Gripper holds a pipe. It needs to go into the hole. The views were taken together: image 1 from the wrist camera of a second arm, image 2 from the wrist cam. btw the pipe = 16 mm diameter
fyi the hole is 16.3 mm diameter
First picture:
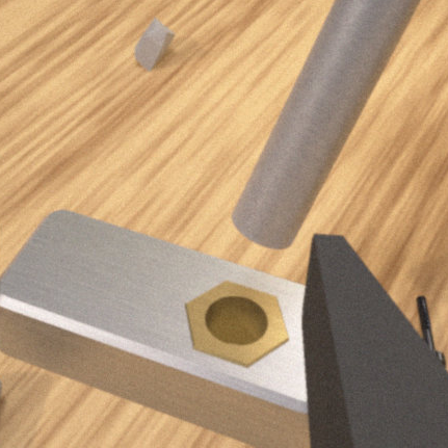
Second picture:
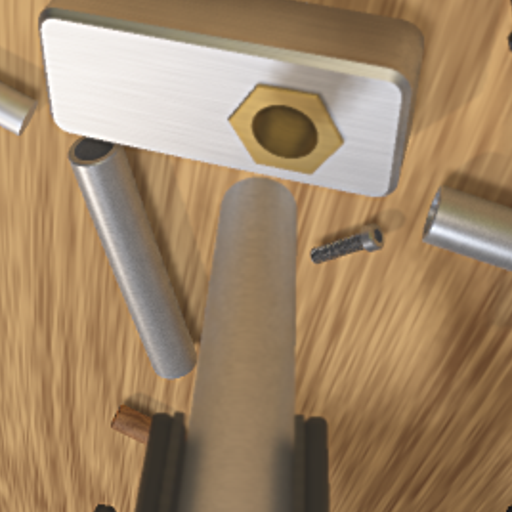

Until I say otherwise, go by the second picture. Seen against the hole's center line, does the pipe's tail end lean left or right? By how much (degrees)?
right, 9°
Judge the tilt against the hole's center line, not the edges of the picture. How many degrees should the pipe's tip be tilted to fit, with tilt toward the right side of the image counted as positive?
9°
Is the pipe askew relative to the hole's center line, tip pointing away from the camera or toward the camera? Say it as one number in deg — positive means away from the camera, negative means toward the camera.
18
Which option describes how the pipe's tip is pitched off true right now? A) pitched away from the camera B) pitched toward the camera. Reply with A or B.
A
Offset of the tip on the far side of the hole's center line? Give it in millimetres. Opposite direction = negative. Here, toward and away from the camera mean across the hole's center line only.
-4.5
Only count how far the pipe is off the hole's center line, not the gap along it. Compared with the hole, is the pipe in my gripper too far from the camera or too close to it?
It's too close to the camera.
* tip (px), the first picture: (262, 227)
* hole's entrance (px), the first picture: (236, 320)
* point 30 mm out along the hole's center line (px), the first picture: (248, 236)
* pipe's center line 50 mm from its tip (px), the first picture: (354, 45)
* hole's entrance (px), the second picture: (284, 132)
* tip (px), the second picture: (258, 210)
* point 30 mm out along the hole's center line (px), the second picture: (248, 220)
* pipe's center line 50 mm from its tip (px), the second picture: (246, 361)
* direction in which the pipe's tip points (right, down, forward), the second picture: [0.01, -0.39, 0.92]
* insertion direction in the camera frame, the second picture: [0.25, -0.59, 0.77]
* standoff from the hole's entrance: 30.3 mm
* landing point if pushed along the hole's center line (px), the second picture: (294, 120)
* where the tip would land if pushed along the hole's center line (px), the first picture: (249, 311)
